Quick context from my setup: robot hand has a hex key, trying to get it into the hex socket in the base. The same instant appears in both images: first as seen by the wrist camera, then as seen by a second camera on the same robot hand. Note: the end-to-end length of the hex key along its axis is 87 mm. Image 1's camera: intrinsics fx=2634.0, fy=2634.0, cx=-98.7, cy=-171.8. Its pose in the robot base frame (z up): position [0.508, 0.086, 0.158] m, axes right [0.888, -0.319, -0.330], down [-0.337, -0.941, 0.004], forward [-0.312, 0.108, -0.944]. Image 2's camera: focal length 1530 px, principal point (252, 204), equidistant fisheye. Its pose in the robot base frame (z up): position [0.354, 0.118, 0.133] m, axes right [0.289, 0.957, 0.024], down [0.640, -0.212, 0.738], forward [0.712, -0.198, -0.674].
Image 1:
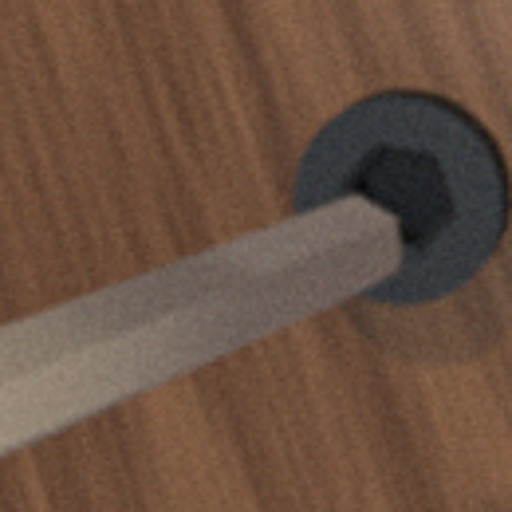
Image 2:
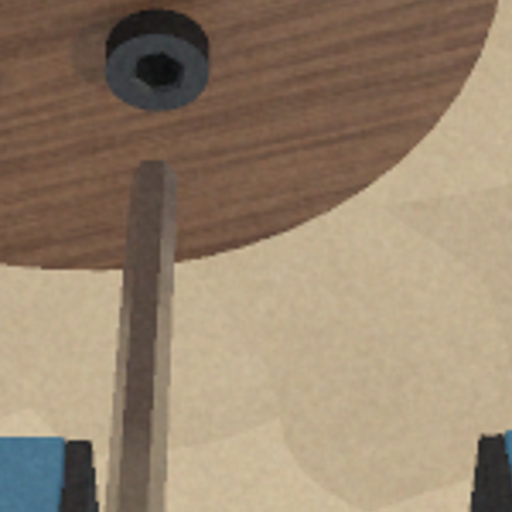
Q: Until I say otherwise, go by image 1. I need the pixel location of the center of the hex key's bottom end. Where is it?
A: (361, 241)
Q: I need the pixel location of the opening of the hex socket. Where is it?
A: (397, 200)
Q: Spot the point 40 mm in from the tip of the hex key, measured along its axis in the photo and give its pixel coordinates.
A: (21, 384)
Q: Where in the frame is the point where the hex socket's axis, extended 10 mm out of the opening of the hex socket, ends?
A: (371, 224)
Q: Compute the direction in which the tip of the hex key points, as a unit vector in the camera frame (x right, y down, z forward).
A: [0.52, -0.02, 0.85]
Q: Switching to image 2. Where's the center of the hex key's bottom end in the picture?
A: (154, 175)
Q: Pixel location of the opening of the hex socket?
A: (157, 73)
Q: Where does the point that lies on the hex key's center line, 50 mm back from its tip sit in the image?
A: (136, 482)
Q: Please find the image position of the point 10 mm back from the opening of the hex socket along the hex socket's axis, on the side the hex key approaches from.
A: (155, 129)
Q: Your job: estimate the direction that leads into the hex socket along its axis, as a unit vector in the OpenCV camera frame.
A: [-0.02, -0.74, 0.67]
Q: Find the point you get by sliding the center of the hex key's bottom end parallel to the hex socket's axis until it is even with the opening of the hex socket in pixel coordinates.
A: (157, 77)
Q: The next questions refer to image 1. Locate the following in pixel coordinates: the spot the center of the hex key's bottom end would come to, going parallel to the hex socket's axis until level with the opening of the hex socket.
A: (406, 200)
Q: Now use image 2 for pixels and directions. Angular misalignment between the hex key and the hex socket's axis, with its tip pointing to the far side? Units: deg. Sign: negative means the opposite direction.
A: 12
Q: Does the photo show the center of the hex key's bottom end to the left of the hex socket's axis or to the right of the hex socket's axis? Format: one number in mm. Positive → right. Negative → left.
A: 0.0
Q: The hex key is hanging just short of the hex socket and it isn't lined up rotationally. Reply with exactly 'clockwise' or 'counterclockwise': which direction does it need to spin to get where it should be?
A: counterclockwise
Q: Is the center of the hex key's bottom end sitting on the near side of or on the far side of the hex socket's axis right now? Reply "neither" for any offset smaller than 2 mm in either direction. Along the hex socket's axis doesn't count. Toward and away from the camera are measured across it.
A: neither
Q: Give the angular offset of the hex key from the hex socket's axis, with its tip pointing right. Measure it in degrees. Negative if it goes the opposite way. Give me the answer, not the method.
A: 1
